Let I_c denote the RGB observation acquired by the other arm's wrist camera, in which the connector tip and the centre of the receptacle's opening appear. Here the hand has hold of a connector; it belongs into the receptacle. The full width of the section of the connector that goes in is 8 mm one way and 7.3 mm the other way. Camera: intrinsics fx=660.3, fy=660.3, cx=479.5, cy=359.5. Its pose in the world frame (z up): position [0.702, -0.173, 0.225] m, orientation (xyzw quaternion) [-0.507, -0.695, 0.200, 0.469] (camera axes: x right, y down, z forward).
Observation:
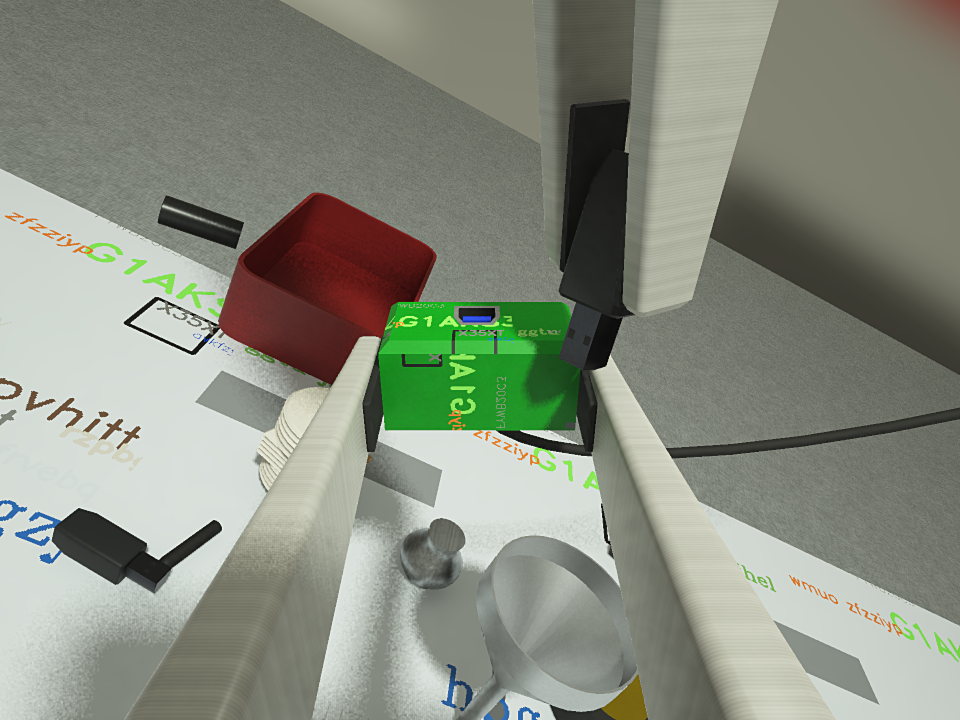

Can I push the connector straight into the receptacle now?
Not yet. Swing the connector's rear end 13° left and 10° toward the camera, pivoting on its leading end. Twist it 40° counterclockwise, as seen from its rear end. Shift the connector 21.9 mm left and 22.2 mm away from the camera. Then push it straight in.
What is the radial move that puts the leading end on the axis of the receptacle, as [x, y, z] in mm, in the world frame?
[-22.9, -18.6, -10.1]
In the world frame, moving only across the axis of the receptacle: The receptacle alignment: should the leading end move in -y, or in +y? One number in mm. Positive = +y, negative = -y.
-18.6
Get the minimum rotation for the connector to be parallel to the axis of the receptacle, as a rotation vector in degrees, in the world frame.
[14, 8, 4]
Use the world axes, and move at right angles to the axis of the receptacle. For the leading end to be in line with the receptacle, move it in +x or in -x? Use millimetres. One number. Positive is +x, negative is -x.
-22.9
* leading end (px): (579, 361)
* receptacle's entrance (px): (476, 315)
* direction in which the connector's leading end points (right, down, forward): [-0.24, 0.91, 0.35]
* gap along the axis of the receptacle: 1.4 mm
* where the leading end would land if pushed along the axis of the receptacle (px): (579, 368)
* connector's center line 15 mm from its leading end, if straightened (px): (585, 290)
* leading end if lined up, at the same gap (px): (476, 309)
